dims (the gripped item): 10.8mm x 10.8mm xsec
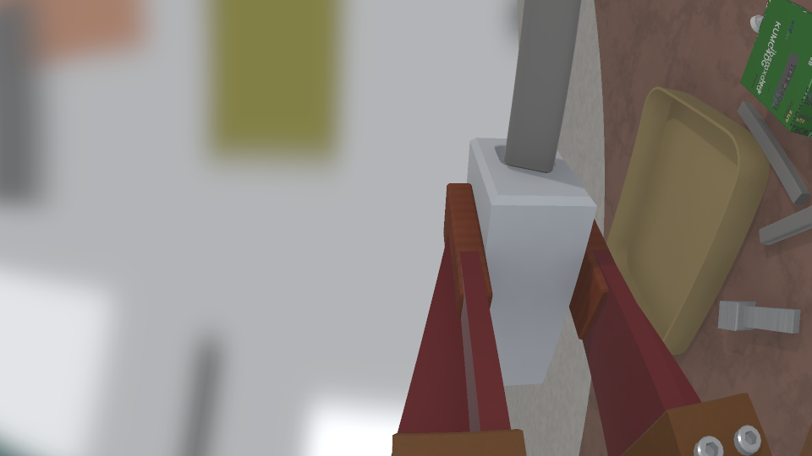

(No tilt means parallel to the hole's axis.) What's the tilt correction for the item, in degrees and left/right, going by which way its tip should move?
2° right

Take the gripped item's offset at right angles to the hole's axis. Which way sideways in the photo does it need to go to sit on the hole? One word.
left

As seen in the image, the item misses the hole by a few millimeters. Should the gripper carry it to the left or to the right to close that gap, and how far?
To the left, 1.3 mm

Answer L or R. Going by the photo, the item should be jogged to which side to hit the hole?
L

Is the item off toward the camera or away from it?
toward

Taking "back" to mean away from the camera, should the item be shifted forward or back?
back

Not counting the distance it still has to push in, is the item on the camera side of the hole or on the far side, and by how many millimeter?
On the camera side, 3.6 mm.

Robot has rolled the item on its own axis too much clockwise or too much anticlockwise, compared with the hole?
clockwise

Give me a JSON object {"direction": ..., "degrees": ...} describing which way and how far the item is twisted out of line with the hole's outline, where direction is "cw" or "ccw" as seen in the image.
{"direction": "cw", "degrees": 19}

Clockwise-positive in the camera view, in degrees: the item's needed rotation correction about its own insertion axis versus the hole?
-19°
